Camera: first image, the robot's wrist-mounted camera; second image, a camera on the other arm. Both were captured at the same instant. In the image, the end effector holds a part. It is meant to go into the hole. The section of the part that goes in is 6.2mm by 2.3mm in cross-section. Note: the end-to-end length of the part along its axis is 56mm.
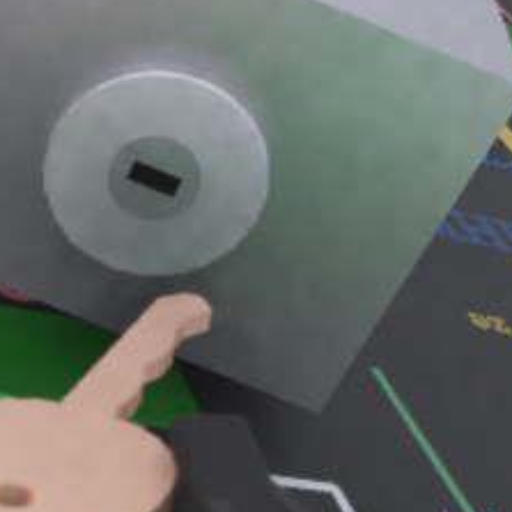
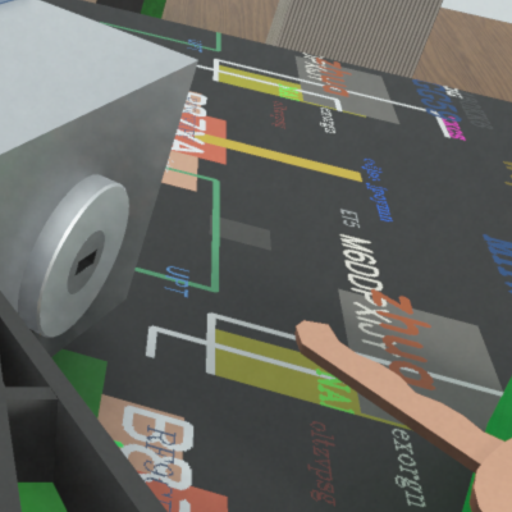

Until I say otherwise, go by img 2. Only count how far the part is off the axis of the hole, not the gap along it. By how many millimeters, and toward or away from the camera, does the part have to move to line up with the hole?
2 mm toward the camera.

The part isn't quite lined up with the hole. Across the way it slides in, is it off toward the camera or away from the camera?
away

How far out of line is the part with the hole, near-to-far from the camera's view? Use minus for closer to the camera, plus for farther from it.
+2 mm

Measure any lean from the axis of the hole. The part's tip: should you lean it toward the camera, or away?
toward

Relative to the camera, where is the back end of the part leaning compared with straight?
Toward the camera

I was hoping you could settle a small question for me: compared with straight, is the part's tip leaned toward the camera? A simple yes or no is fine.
No

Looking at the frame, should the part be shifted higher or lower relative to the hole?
Lower

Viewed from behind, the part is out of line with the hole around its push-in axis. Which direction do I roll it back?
Clockwise

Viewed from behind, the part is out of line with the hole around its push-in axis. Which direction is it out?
Counterclockwise

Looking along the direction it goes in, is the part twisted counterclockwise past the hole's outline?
Yes.

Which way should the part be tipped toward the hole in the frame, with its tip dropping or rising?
dropping
